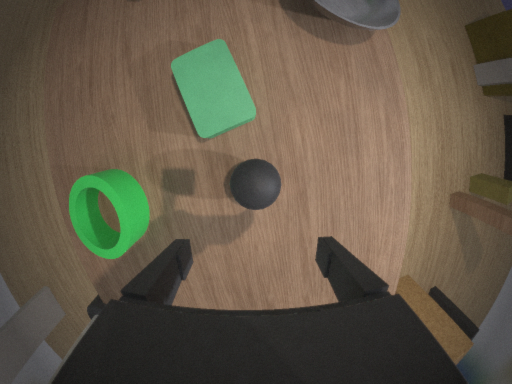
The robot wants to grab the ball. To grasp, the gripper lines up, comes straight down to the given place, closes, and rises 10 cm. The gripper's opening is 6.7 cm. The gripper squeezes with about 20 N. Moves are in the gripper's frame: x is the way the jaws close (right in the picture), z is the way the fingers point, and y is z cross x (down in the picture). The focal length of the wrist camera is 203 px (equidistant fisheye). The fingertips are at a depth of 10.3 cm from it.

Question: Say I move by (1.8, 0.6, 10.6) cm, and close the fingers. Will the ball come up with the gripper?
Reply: No

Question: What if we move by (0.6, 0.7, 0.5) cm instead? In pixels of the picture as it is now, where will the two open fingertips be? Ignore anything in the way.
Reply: (205, 257) and (321, 254)

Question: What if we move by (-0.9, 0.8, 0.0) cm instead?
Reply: (179, 262) and (299, 262)
